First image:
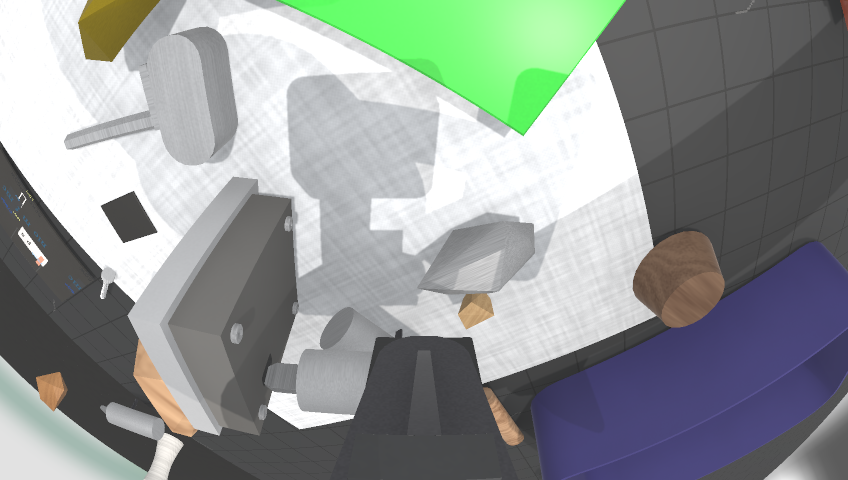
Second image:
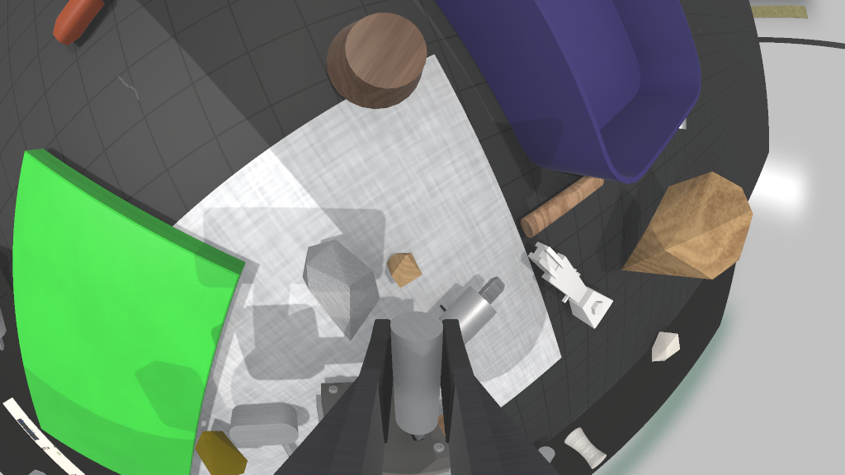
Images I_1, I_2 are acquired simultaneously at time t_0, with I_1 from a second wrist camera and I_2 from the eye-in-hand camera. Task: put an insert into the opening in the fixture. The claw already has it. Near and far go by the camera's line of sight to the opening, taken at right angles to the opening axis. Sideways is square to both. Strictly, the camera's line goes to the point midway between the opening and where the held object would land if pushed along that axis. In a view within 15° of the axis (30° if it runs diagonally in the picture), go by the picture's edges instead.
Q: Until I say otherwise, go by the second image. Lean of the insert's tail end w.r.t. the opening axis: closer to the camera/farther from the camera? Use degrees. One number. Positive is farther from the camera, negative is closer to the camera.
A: -4

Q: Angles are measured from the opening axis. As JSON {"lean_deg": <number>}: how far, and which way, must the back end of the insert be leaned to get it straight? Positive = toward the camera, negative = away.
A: {"lean_deg": -4}

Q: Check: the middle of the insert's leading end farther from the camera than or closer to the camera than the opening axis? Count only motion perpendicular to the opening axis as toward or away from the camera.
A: Closer
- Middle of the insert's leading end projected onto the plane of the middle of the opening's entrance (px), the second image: [416, 436]
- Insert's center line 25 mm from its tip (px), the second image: [416, 396]
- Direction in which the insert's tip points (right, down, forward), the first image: [-1.00, 0.00, 0.00]
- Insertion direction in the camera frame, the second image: [-0.15, 0.96, 0.24]
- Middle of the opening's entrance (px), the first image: [267, 369]
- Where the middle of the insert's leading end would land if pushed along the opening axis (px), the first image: [264, 375]

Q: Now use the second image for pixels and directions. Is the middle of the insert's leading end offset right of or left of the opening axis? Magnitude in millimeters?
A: 1 mm right

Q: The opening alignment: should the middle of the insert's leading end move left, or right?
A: Left
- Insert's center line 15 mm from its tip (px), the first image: [316, 380]
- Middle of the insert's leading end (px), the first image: [267, 376]

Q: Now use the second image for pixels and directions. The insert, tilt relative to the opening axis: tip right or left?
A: Right

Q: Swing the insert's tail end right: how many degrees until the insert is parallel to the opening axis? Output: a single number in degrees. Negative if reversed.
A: 8

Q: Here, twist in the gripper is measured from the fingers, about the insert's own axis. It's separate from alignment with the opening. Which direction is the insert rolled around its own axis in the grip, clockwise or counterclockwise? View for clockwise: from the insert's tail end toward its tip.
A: Counterclockwise
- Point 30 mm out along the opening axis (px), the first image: [366, 385]
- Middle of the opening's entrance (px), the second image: [415, 431]
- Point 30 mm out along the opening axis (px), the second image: [426, 382]
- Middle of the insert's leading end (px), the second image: [416, 435]
